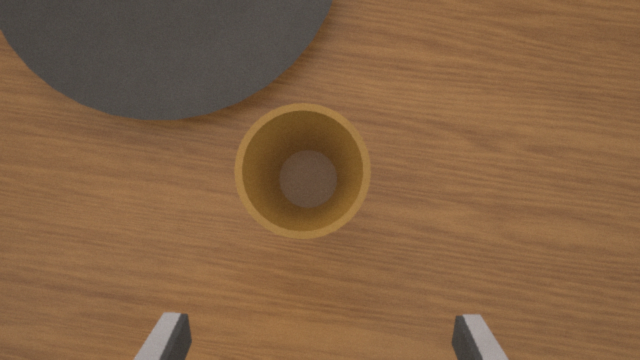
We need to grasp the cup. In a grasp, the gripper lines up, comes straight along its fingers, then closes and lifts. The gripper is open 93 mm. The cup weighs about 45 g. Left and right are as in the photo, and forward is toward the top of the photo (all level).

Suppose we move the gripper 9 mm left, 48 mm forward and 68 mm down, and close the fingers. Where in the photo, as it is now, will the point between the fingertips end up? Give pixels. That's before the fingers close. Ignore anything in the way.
[305, 195]

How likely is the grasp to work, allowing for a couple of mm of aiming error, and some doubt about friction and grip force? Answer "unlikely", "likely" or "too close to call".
likely

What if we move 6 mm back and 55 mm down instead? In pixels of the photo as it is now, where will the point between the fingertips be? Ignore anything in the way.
[321, 304]

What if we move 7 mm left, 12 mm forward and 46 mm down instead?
[306, 271]
